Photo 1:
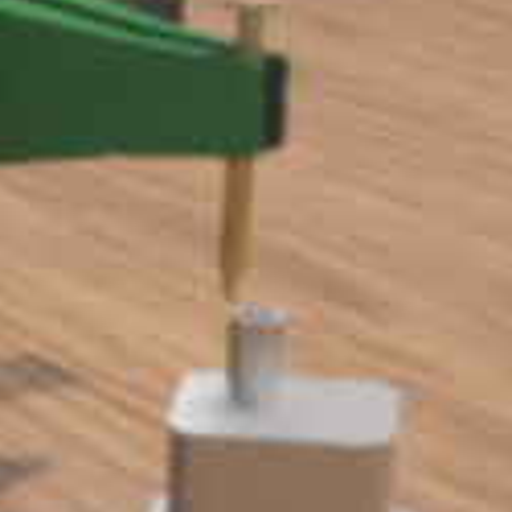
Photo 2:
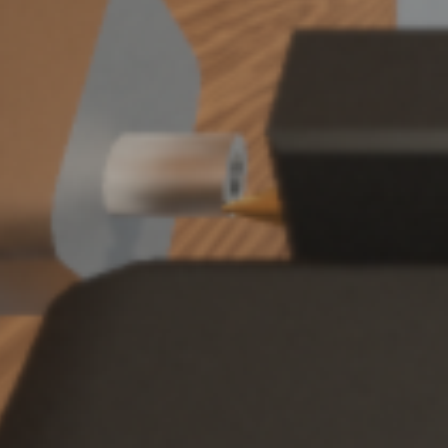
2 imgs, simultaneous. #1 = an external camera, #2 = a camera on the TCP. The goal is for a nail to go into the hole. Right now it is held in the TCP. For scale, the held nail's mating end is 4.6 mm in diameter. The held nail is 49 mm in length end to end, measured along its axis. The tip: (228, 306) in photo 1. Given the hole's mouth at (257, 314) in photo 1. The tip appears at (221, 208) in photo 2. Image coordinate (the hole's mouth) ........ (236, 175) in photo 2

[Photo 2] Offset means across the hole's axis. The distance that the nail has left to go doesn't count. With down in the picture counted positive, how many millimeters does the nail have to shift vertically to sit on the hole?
-3.6 mm

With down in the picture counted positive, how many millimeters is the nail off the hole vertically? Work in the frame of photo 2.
3.6 mm

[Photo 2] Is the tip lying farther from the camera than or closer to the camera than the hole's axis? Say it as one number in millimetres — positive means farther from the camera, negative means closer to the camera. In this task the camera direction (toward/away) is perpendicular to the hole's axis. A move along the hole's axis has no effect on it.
-5.3

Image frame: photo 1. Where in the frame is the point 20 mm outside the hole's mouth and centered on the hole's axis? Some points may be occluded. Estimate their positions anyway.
(263, 192)

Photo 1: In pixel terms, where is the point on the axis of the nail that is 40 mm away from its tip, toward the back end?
(248, 60)

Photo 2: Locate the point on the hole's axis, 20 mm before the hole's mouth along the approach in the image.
(402, 175)

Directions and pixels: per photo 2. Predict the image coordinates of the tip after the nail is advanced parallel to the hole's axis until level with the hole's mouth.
(220, 208)

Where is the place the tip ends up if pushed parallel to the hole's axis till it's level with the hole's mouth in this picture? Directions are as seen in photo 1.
(228, 307)
